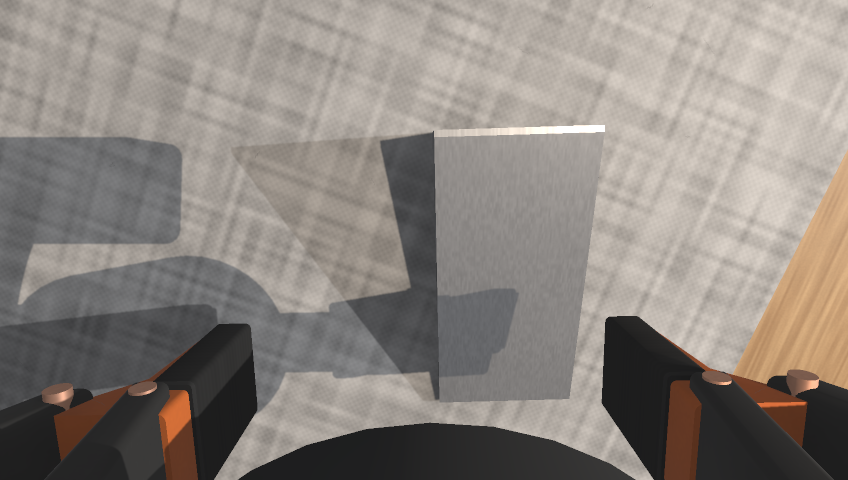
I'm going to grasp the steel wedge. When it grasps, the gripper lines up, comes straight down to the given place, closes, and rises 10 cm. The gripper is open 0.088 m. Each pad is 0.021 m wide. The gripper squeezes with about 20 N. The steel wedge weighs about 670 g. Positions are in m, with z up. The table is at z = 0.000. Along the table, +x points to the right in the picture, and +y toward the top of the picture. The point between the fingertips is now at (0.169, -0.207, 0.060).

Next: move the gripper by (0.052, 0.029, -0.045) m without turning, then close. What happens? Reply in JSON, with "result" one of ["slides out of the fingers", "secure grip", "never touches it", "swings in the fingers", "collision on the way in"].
{"result": "collision on the way in"}
